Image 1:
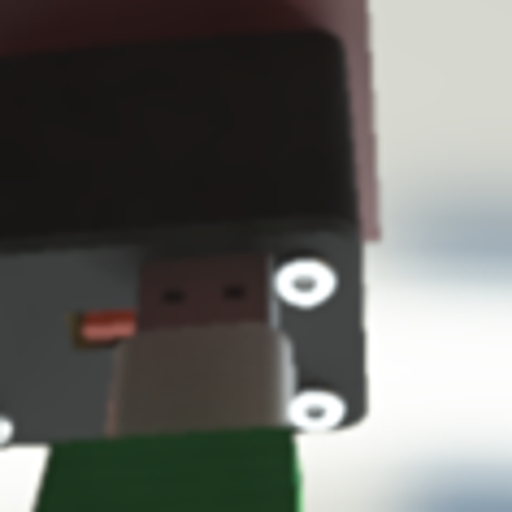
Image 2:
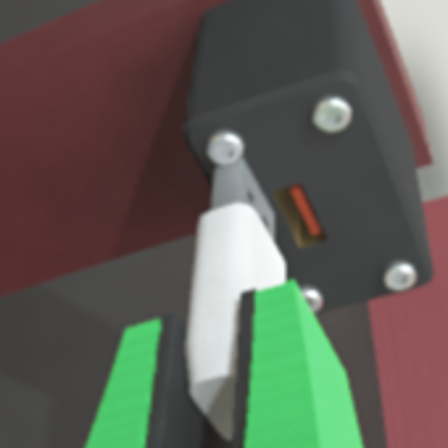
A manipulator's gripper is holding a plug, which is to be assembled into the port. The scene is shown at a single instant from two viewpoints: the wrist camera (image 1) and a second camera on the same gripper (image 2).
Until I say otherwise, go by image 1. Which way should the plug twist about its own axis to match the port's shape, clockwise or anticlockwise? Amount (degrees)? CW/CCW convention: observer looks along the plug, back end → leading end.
1.1° clockwise
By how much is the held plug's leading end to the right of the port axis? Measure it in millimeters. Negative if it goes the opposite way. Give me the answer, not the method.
7
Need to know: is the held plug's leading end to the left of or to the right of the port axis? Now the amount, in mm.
7 mm right
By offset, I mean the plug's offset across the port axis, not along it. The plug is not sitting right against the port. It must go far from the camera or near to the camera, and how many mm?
Far from the camera, by 7 mm.
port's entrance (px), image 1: [132, 328]
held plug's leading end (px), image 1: [208, 274]
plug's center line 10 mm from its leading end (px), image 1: [205, 345]
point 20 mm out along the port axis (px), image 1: [117, 479]
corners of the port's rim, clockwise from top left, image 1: [64, 313], [194, 304], [200, 342], [73, 351]
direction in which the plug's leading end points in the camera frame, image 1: [0.04, -0.76, 0.65]
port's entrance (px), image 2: [300, 216]
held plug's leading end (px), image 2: [245, 190]
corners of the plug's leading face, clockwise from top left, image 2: [214, 165], [242, 156], [274, 214], [247, 223]
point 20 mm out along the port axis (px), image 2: [302, 309]
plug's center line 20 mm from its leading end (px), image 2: [240, 283]
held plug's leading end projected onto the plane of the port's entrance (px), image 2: [245, 190]
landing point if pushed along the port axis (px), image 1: [208, 273]
